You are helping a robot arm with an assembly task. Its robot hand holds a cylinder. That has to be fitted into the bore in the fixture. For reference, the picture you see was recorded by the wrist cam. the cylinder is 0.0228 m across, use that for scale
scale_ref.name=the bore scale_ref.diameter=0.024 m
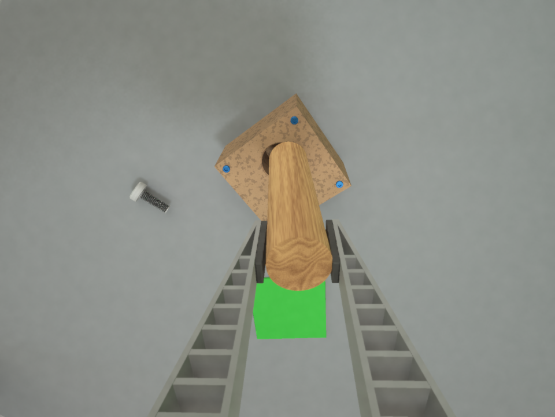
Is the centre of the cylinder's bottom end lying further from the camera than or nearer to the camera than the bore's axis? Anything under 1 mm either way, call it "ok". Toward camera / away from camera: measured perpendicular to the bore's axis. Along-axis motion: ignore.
nearer
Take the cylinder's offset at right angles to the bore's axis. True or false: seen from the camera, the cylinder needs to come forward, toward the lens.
False
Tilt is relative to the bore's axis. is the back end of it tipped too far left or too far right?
right
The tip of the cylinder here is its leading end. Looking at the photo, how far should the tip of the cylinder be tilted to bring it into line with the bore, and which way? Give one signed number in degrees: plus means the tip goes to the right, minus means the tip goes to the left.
3°
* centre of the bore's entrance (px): (281, 162)
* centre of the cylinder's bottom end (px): (288, 160)
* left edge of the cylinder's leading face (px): (269, 159)
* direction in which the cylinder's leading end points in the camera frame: [-0.01, -0.48, 0.88]
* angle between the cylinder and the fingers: 3 degrees
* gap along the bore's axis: 3 mm
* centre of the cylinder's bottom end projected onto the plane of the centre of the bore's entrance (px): (288, 158)
